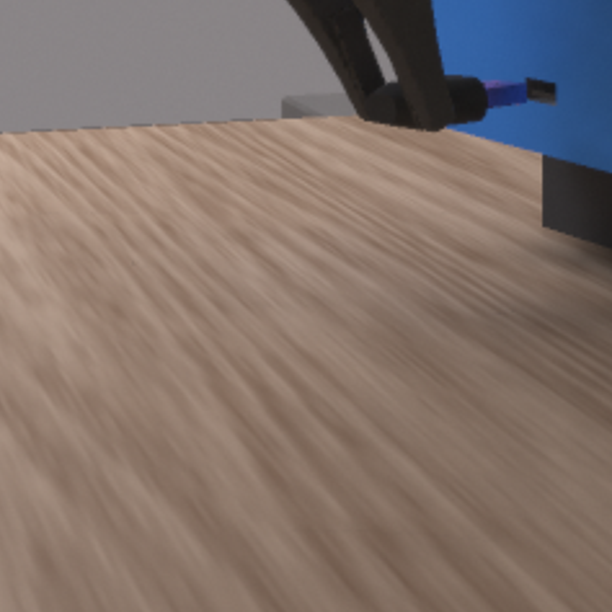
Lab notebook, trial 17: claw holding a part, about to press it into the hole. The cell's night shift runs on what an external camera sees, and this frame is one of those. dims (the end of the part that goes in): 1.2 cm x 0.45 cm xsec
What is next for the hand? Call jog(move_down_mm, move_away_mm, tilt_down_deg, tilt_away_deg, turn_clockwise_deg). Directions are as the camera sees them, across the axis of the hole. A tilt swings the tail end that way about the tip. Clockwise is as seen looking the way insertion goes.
jog(0.5, 2.4, -2, 3, 3)
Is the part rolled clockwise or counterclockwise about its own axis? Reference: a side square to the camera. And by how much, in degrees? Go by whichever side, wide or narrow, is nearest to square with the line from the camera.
Clockwise, 8 deg
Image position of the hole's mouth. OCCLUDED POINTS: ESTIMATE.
(540,91)
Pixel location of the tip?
(511,91)
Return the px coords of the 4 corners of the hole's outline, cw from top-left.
(525,76), (556,83), (556,106), (525,99)
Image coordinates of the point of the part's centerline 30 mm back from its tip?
(395,106)
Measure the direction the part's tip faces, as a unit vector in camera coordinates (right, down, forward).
[0.95, -0.11, 0.30]
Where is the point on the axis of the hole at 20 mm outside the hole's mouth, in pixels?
(461,98)
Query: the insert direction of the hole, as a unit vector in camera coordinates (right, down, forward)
[0.97, -0.07, 0.25]
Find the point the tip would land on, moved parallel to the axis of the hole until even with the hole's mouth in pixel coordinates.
(546,88)
